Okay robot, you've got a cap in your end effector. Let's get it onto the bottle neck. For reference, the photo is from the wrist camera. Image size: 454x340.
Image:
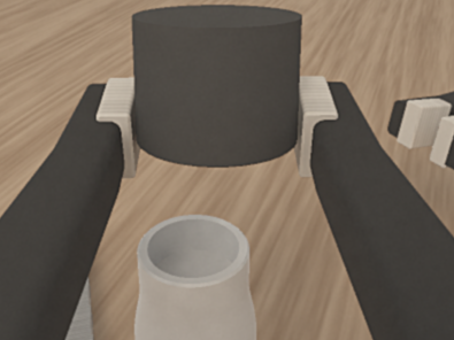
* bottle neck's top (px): (193, 246)
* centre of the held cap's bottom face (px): (216, 137)
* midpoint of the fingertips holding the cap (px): (216, 107)
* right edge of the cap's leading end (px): (296, 137)
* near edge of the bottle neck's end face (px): (192, 283)
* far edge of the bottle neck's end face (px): (193, 214)
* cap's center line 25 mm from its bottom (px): (216, 20)
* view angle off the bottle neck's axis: 52 degrees
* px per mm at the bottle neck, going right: 4.1
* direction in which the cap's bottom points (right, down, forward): [0.00, 0.96, 0.27]
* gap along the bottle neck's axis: 32.4 mm
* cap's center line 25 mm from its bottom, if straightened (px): (215, 24)
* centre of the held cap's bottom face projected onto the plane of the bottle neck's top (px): (217, 259)
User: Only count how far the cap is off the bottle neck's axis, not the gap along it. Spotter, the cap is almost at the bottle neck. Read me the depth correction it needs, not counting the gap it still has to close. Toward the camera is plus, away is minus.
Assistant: -5.1 mm
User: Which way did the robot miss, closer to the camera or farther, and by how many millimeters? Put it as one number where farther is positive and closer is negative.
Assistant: -5.1 mm
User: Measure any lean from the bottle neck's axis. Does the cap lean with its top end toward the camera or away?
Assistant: away
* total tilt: 9 degrees
